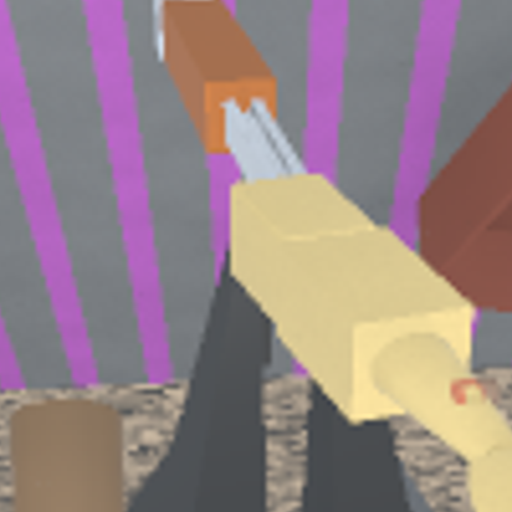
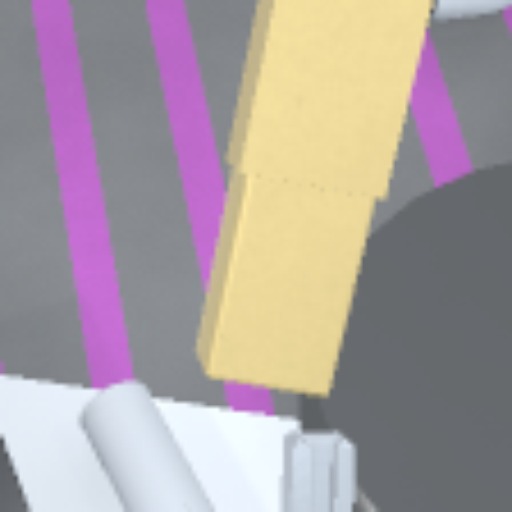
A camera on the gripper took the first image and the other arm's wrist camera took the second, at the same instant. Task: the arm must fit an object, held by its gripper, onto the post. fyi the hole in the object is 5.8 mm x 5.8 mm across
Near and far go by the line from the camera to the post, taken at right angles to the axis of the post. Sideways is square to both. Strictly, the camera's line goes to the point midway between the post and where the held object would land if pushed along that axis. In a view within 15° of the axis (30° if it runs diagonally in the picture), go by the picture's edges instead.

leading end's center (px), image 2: (259, 373)
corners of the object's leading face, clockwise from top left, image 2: (193, 350), (309, 369), (329, 399), (204, 378)
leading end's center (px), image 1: (275, 223)
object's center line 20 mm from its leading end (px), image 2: (311, 140)
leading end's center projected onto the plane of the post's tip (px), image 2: (258, 426)
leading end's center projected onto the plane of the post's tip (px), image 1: (268, 211)
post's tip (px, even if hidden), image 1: (310, 238)
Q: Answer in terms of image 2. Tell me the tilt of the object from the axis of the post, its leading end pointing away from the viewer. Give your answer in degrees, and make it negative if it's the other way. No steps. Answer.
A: 2.1
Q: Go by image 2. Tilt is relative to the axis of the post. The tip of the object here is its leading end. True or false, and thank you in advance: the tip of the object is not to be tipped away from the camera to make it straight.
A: True
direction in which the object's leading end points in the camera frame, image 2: [-0.17, 0.91, 0.37]
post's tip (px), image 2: (318, 433)
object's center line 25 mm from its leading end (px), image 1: (360, 311)
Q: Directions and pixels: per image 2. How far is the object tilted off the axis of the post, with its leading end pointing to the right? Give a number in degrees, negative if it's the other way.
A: -11.3
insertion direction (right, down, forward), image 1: [-0.16, -0.49, 0.85]
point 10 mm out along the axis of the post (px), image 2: (322, 317)
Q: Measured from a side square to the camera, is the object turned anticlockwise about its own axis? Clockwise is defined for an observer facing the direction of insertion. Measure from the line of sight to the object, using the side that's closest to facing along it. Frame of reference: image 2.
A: yes
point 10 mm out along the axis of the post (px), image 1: (326, 267)
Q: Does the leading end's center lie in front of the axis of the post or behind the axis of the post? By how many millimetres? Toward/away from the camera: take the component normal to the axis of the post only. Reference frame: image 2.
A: behind, 3 mm
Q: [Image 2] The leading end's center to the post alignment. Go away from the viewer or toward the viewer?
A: toward
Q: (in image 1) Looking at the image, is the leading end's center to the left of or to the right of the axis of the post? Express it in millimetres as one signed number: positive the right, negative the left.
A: -3
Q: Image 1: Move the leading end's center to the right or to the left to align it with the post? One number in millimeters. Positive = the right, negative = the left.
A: 3
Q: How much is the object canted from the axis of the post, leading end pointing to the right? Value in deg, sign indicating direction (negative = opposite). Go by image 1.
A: -7.9
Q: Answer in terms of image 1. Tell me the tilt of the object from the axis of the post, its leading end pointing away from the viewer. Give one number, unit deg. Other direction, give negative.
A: -8.3
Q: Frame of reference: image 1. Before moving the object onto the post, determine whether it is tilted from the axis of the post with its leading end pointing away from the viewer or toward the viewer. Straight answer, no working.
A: toward
